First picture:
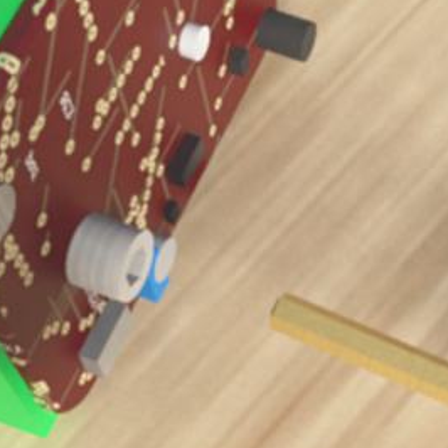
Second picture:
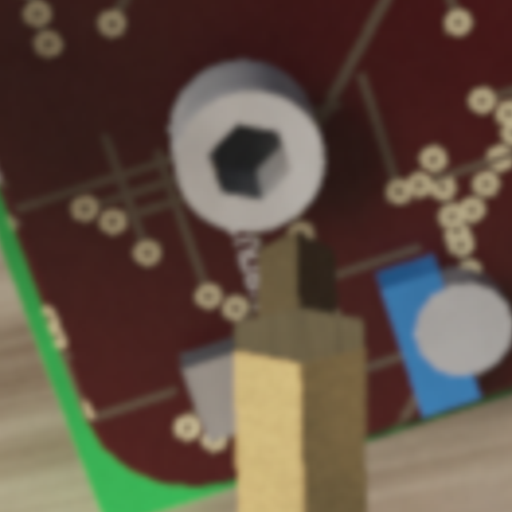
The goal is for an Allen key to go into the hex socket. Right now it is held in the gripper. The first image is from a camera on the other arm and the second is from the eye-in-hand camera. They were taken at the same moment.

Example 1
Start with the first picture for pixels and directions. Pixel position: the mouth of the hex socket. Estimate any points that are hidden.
(136, 266)
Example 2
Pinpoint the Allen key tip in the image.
(277, 309)
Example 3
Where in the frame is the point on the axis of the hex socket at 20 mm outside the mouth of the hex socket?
(269, 313)
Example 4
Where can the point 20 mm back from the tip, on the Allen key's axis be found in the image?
(408, 366)
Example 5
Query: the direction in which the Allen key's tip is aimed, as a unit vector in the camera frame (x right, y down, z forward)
[-0.91, -0.39, 0.13]
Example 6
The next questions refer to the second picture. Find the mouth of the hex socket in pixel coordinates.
(250, 162)
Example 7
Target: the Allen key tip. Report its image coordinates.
(297, 268)
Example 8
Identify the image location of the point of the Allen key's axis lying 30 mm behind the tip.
(301, 462)
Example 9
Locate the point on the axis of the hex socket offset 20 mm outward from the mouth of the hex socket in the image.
(272, 257)
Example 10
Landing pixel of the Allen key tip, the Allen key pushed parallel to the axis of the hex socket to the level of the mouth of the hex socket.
(272, 170)
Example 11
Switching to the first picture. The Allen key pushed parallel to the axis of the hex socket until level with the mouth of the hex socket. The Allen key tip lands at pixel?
(141, 262)
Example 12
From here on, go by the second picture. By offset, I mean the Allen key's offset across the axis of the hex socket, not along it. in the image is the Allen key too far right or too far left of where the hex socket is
too far right
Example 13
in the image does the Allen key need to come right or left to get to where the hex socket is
left
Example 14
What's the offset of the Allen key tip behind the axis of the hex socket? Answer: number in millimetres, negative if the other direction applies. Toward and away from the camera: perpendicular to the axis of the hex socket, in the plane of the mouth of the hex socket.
1.0
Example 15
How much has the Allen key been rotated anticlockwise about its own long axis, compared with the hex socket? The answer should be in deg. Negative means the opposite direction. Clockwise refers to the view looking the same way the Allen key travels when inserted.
-16
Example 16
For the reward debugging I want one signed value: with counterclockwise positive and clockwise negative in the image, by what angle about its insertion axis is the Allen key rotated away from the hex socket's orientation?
-16°
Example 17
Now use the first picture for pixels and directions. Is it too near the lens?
No
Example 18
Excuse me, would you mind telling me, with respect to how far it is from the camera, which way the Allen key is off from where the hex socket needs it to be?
Too far from the camera
